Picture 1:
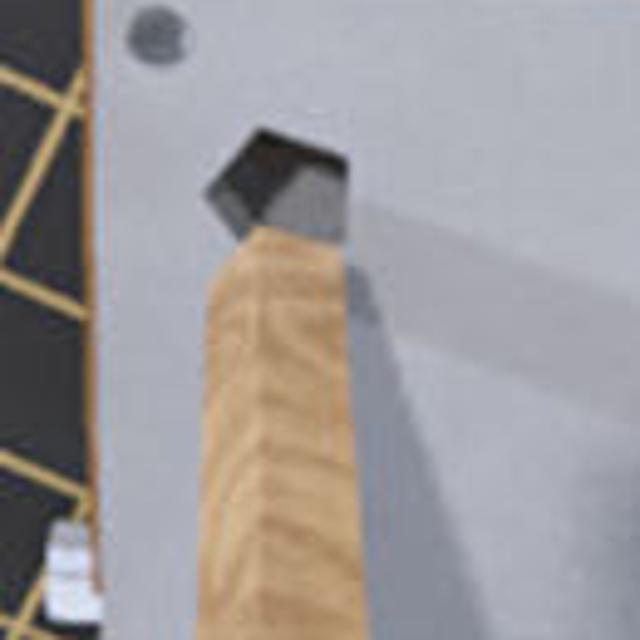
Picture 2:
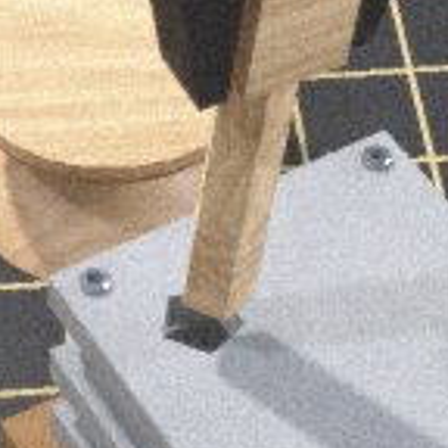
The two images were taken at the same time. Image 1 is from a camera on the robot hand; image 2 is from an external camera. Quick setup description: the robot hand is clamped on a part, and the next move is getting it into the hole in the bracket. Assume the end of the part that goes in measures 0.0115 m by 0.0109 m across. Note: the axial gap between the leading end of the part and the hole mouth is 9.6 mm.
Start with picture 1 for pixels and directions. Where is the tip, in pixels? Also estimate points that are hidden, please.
(279, 281)
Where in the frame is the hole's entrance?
(282, 197)
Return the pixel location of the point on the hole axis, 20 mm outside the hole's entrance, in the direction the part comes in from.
(271, 306)
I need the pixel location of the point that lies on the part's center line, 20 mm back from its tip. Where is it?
(282, 422)
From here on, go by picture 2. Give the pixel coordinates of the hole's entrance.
(201, 319)
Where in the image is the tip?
(214, 292)
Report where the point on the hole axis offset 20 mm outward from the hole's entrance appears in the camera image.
(204, 235)
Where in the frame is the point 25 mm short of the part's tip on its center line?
(235, 188)
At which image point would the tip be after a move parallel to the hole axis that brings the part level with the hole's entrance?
(213, 332)
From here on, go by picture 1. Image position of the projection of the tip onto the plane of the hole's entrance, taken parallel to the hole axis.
(284, 230)
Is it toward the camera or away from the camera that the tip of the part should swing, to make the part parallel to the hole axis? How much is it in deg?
4.5° away
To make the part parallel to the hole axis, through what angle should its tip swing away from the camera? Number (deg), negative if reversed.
4.5
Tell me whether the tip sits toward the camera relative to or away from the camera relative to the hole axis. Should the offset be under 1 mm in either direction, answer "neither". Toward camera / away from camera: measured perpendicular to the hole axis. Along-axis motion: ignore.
away
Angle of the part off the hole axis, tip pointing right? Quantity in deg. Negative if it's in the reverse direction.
-3.5
